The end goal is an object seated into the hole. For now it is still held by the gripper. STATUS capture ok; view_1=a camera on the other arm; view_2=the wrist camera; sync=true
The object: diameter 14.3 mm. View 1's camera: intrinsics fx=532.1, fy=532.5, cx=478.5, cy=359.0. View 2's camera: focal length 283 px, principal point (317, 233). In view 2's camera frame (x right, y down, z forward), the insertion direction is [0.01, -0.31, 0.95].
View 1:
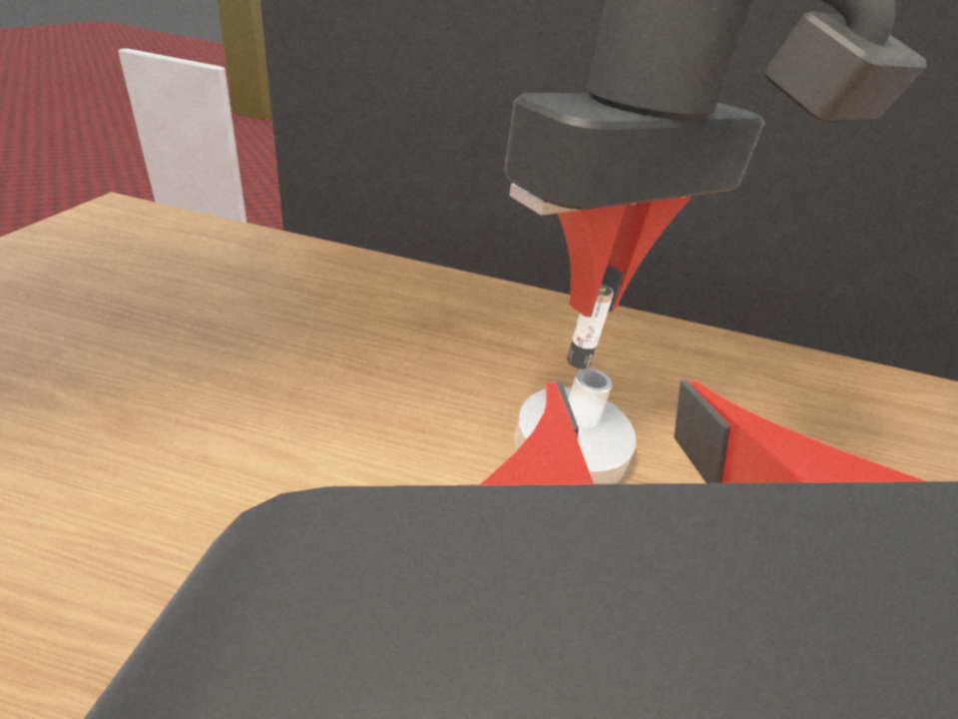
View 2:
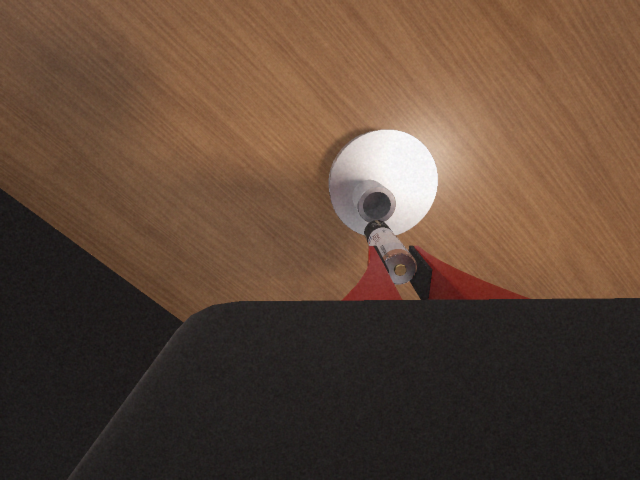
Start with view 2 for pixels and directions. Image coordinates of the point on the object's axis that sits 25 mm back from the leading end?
(386, 247)
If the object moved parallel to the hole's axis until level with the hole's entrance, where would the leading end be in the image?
(375, 230)
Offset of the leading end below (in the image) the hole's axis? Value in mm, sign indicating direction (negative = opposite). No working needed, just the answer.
14.8
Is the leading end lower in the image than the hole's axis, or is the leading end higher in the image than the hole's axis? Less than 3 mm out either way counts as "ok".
lower
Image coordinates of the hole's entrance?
(376, 205)
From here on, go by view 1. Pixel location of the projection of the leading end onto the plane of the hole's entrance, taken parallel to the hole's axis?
(577, 365)
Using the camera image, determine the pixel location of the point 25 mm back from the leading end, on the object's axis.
(588, 327)
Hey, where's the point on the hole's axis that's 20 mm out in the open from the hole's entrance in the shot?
(603, 352)
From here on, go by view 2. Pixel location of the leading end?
(376, 231)
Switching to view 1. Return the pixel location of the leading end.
(578, 362)
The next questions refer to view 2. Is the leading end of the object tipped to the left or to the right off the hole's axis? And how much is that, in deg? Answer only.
0°
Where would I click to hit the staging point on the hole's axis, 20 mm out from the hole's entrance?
(384, 214)
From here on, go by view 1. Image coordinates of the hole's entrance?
(593, 379)
